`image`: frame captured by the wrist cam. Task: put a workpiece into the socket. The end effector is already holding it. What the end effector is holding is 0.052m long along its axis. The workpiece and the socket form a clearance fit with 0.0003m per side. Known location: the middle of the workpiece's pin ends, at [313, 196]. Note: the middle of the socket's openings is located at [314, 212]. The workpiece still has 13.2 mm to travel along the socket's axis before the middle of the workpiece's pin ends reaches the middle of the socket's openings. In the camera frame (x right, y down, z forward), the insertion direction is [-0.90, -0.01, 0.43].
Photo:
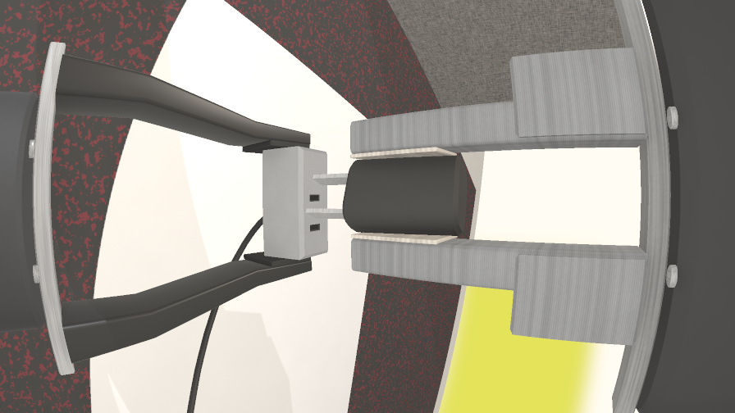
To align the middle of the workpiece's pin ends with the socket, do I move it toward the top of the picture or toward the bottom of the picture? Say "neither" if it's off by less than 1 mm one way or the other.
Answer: down

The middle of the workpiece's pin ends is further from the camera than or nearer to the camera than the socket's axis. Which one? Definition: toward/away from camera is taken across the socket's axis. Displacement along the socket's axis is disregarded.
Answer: nearer

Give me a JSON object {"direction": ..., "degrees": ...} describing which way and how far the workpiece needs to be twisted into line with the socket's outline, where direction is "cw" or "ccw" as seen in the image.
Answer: {"direction": "ccw", "degrees": 21.4}

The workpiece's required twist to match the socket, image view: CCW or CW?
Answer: CCW

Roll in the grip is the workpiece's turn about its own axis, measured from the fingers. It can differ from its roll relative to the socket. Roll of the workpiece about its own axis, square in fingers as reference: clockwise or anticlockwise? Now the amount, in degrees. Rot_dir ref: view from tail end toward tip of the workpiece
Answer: clockwise, 21.4°

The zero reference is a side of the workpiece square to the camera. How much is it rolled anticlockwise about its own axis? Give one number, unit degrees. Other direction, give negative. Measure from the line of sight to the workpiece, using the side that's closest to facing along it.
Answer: -21.4
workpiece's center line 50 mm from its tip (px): [454, 195]
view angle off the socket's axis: 55.8°
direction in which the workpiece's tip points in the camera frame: [-0.91, -0.01, 0.42]
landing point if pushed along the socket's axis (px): [284, 196]
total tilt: 0.6°
